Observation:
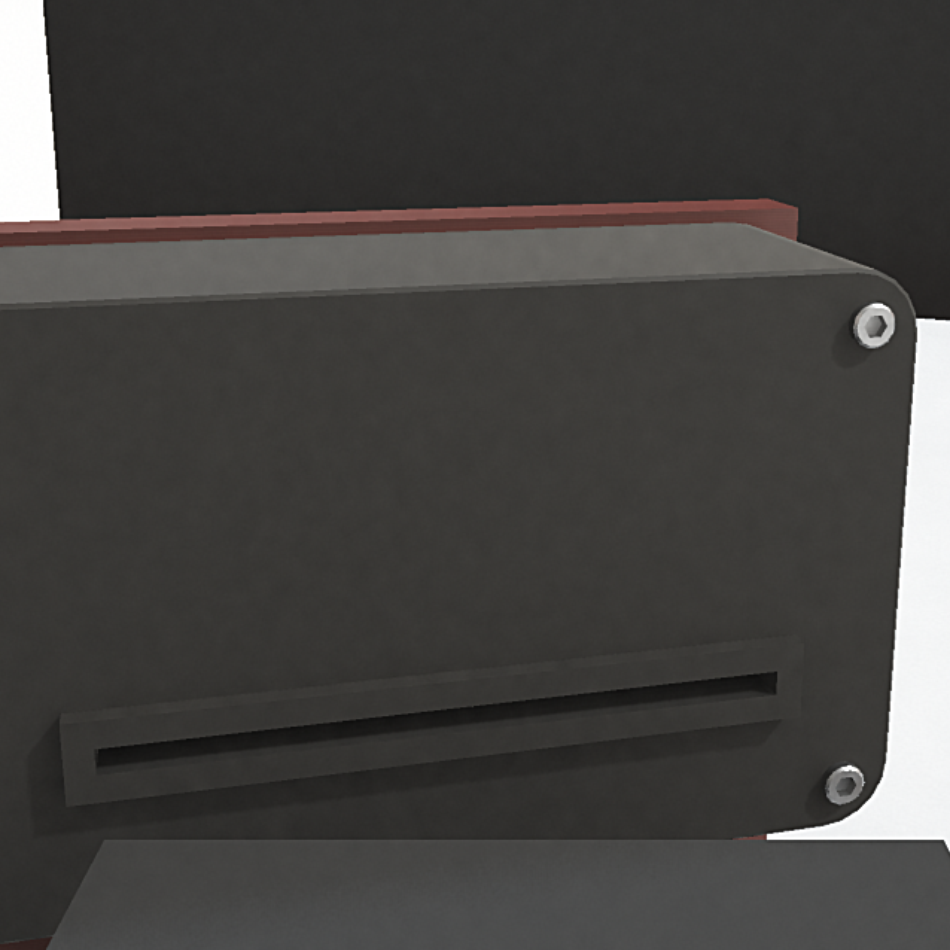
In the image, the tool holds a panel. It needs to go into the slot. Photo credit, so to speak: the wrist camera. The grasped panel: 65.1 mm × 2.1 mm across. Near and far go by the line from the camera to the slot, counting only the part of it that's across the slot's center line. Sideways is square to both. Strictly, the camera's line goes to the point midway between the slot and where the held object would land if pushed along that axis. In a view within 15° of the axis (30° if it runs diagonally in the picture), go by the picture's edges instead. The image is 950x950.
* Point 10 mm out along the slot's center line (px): [478, 773]
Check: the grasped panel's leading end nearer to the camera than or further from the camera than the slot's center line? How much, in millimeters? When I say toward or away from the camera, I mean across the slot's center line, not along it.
1.5 mm nearer
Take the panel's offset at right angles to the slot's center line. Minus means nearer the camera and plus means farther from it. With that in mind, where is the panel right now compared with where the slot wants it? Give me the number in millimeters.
-1.5 mm
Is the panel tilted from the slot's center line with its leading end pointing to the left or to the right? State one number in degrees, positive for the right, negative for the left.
13
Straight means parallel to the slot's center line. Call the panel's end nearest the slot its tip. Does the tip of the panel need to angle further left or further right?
Further left
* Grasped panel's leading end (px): [524, 850]
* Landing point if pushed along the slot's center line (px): [459, 703]
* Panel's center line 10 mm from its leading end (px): [524, 928]
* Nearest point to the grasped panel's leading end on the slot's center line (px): [519, 870]
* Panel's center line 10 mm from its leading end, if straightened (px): [558, 928]
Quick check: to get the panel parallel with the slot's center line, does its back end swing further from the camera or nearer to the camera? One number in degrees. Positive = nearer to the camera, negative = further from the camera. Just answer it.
-6
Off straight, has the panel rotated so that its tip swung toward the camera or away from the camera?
Away from the camera
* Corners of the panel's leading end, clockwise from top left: [113, 838], [934, 838], [932, 863], [115, 863]
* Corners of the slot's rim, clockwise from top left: [97, 749], [774, 671], [773, 695], [99, 775]
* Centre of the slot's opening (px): [455, 720]
